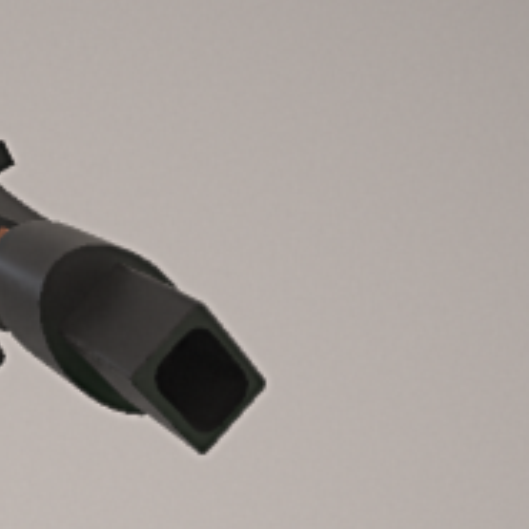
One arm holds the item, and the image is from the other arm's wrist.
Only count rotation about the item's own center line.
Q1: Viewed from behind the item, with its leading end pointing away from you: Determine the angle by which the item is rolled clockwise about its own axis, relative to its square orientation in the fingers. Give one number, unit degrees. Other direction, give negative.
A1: 19
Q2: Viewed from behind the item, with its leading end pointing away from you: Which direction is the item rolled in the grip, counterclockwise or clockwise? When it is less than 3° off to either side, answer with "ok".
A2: clockwise
